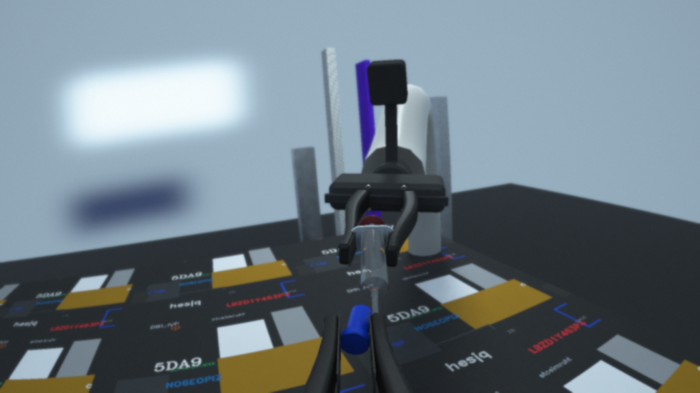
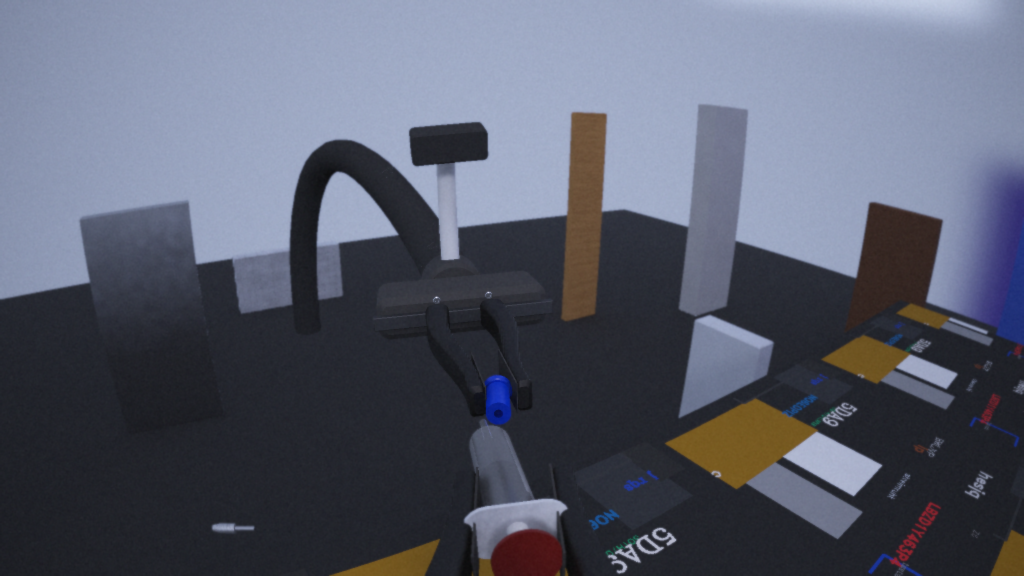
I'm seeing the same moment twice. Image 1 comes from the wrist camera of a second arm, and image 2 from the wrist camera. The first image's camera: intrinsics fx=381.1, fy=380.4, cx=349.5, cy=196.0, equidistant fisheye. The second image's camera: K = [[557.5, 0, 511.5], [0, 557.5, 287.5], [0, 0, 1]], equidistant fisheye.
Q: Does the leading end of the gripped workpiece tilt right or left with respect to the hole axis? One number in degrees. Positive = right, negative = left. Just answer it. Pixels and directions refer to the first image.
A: 8
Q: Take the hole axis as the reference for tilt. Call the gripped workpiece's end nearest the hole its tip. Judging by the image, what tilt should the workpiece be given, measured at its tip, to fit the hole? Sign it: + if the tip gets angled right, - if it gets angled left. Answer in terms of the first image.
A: -8°
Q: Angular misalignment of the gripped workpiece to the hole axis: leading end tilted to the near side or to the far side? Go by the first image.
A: Far side
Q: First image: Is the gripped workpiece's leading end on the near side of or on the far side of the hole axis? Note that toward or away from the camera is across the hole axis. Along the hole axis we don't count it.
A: Far side
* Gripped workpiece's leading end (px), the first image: x=375, y=314
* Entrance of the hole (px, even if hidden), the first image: x=361, y=313
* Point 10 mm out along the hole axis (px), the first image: x=364, y=303
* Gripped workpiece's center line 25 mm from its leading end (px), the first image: x=374, y=286
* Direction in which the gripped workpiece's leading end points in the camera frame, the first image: [-0.03, 0.38, -0.92]
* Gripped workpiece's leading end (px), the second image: x=482, y=422
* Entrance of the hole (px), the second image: x=498, y=413
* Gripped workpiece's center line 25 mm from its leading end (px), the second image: x=490, y=446
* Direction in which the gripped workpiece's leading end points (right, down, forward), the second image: [-0.16, -0.14, 0.98]
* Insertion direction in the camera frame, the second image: [-0.04, -0.26, 0.96]
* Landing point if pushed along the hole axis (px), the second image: x=483, y=418
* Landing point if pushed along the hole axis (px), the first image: x=374, y=317
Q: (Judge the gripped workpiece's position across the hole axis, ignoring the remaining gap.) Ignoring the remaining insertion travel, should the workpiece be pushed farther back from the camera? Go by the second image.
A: No.
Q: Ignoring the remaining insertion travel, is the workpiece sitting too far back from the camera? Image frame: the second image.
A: Yes.
